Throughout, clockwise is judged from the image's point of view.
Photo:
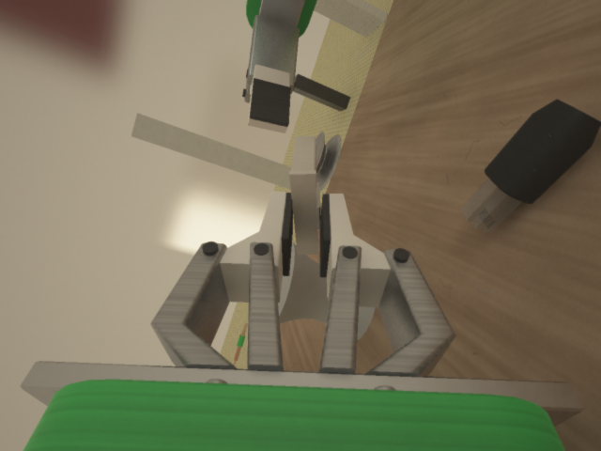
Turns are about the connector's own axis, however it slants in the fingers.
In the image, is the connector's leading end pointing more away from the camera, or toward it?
Away
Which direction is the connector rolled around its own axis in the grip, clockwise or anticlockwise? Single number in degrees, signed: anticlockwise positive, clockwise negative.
4
